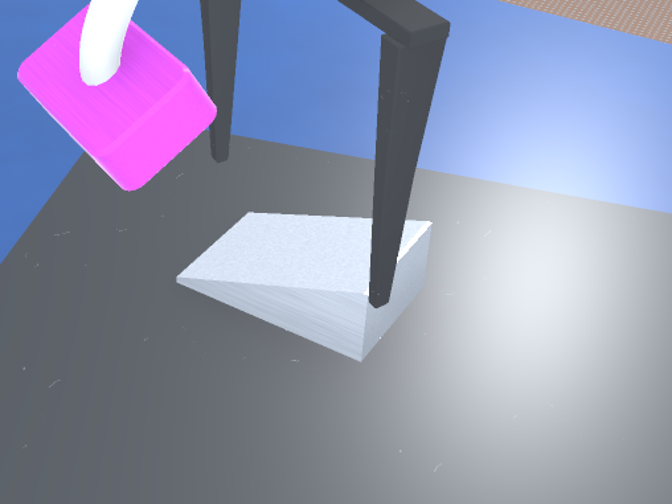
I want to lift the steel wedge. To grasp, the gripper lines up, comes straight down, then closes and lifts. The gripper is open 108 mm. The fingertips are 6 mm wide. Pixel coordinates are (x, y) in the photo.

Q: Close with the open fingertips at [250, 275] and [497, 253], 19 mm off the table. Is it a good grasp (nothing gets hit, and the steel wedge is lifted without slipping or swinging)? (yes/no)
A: no
